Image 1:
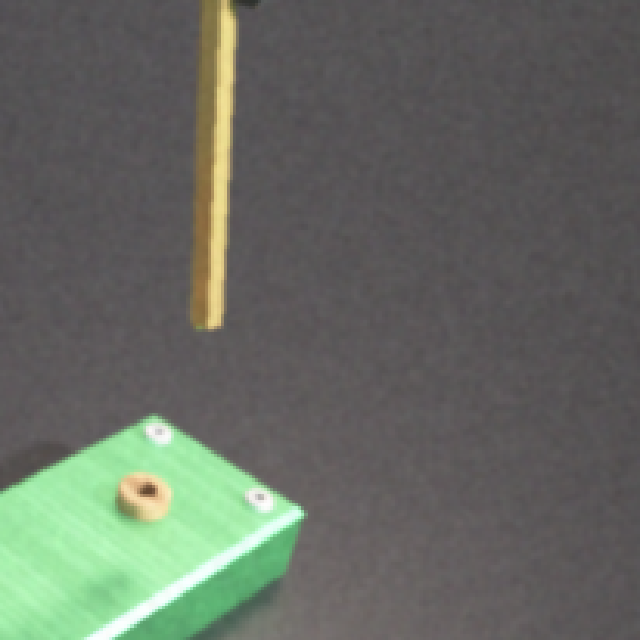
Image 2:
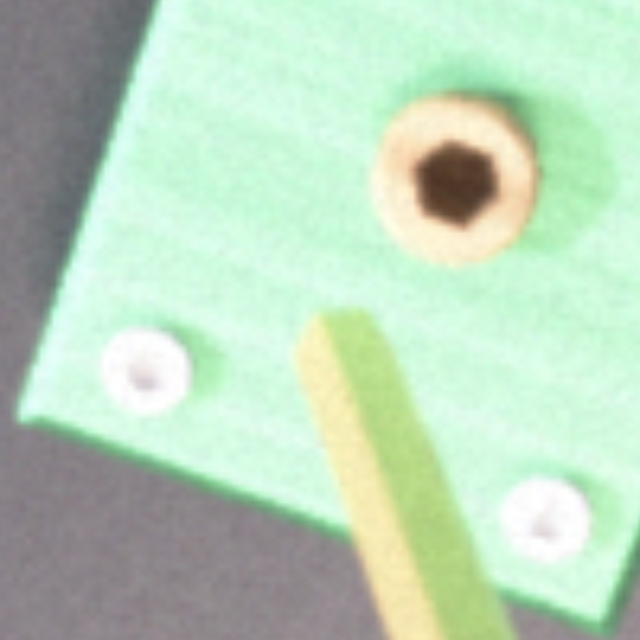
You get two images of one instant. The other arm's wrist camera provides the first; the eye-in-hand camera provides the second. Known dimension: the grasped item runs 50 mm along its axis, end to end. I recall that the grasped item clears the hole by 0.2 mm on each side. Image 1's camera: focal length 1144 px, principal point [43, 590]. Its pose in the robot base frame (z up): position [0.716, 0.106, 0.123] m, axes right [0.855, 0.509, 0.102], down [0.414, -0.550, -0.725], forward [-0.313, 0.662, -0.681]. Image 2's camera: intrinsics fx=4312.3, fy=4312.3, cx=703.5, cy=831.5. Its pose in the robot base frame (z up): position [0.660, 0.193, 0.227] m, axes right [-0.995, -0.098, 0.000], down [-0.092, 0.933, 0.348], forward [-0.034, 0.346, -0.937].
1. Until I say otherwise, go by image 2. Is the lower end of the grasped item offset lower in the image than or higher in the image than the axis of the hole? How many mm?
1 mm lower
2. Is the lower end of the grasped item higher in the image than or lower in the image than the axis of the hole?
Lower
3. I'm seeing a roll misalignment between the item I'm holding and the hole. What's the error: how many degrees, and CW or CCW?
21° CCW
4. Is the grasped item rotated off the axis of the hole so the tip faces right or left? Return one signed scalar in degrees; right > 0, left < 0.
-11
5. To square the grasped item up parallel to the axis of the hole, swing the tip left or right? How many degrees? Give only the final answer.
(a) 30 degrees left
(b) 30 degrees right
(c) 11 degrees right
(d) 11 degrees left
c
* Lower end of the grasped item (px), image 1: [205, 324]
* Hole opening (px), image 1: [144, 488]
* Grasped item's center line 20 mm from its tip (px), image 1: [210, 173]
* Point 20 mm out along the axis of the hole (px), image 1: [167, 377]
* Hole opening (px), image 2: [456, 184]
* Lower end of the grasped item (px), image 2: [343, 350]
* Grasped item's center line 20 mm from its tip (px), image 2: [401, 502]
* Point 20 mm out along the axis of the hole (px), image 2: [432, 277]
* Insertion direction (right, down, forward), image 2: [0.00, -0.35, 0.94]
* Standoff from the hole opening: 29 mm
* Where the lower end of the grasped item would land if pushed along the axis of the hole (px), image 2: [389, 207]
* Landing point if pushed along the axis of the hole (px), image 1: [167, 492]
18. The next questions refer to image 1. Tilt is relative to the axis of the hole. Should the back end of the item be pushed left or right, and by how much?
Right, 10°
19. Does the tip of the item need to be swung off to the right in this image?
No.
